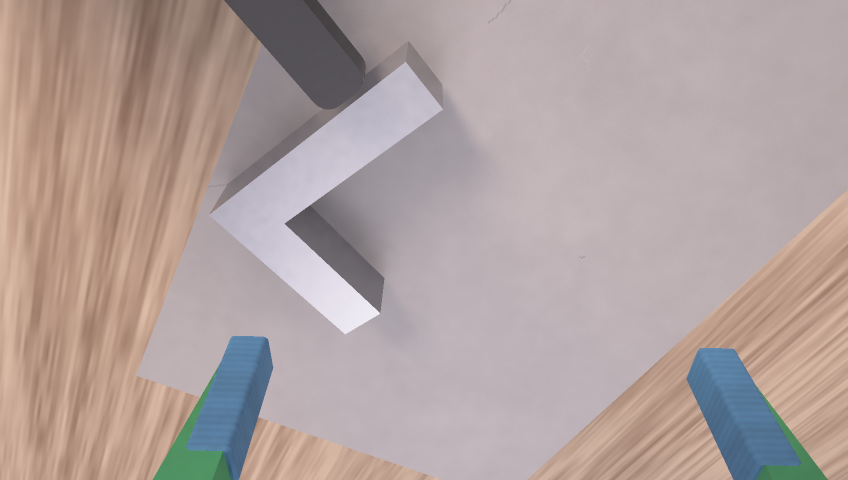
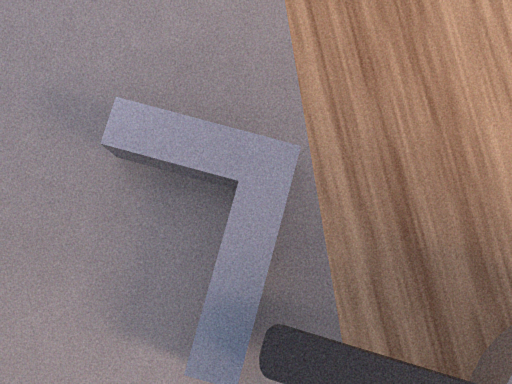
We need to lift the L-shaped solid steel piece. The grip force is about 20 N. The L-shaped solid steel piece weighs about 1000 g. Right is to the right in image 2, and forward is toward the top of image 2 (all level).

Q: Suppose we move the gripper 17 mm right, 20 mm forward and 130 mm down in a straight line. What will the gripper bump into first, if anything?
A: Nothing
